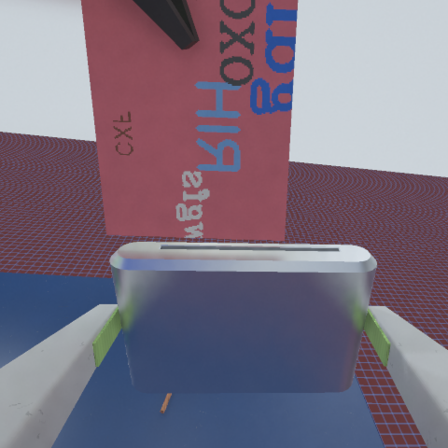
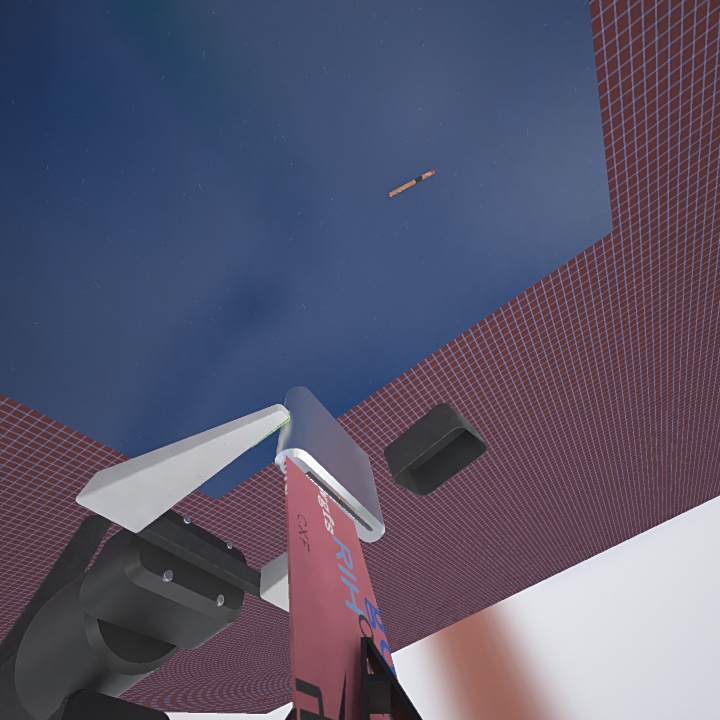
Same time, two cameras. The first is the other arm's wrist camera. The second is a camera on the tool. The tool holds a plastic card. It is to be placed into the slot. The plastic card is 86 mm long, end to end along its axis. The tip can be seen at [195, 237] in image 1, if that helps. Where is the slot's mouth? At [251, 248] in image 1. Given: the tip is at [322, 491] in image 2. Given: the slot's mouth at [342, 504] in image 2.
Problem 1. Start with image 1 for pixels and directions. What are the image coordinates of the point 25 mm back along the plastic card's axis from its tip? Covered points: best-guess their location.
[193, 153]
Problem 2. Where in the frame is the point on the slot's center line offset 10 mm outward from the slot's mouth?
[251, 218]
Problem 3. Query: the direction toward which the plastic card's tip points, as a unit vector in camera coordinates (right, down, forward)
[-0.03, 0.95, 0.32]
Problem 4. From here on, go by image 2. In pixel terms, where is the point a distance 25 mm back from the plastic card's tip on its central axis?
[332, 545]
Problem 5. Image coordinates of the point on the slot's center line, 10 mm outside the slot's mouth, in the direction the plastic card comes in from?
[344, 524]
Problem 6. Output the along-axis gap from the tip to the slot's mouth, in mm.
3
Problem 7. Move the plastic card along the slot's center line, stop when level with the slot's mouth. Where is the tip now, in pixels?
[322, 485]
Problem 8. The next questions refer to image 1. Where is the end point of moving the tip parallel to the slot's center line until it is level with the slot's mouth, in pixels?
[196, 246]
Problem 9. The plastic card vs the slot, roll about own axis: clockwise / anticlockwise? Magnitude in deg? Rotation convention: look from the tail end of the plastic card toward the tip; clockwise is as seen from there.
2 degrees clockwise
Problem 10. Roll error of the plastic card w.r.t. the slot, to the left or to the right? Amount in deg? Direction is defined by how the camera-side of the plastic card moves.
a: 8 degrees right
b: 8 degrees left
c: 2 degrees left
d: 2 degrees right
c
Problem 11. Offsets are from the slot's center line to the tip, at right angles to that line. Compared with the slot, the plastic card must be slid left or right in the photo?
Right
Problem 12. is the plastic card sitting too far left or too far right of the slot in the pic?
too far left
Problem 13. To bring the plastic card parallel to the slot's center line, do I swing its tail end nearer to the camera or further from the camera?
nearer
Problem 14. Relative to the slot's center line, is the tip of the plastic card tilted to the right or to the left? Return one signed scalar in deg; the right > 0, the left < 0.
-1
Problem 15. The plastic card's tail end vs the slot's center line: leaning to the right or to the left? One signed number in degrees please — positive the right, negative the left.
1
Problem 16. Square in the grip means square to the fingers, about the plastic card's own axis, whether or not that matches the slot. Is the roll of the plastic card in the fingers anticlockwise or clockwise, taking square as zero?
anticlockwise
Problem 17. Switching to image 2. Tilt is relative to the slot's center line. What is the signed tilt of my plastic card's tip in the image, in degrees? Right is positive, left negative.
-7°
